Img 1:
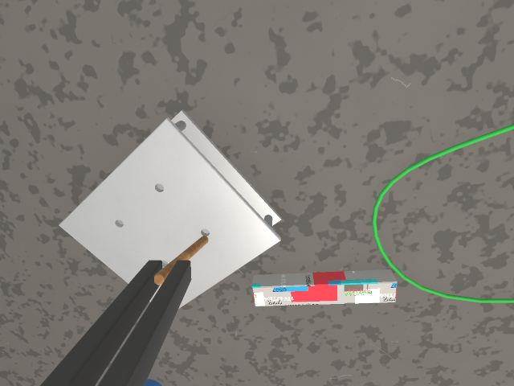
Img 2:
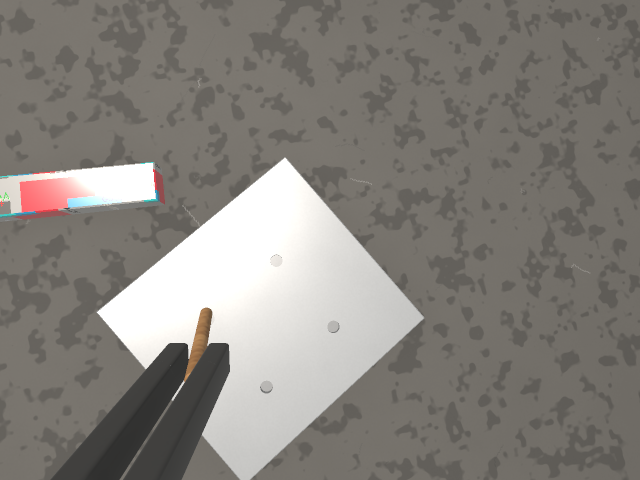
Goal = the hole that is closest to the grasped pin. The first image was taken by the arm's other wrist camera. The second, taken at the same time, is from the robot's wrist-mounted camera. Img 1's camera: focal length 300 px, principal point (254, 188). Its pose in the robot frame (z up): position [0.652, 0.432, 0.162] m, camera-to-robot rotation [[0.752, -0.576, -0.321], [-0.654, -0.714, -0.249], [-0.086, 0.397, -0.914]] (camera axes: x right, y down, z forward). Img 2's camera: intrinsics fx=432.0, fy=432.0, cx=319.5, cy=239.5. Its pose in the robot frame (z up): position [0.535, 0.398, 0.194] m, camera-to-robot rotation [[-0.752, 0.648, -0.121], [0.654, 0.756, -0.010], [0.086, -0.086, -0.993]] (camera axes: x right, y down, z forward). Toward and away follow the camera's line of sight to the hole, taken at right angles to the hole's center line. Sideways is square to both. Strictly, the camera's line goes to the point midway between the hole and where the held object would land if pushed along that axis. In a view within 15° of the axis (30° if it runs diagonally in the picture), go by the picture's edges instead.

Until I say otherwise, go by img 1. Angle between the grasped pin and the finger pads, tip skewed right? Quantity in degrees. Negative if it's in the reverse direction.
11
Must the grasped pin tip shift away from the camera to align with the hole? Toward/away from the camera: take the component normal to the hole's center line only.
No
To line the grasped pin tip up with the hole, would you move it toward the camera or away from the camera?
Toward
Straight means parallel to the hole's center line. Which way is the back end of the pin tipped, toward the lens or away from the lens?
Toward the lens
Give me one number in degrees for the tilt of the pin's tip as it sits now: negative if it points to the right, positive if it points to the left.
-12°
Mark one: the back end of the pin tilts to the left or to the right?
left
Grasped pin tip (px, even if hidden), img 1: (204, 239)
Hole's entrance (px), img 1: (205, 232)
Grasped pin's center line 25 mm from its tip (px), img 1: (185, 255)
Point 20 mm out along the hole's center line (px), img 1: (195, 255)
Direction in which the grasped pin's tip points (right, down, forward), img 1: [0.18, -0.13, 0.97]
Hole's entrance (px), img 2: (208, 319)
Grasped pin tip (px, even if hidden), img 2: (206, 312)
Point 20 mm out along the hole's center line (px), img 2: (197, 325)
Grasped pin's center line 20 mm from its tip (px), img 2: (202, 334)
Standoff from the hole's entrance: 3 mm
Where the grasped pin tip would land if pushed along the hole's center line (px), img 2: (207, 312)
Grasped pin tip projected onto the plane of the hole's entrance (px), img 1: (205, 236)
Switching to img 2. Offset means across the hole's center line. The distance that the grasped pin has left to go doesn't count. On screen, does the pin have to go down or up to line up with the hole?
Down
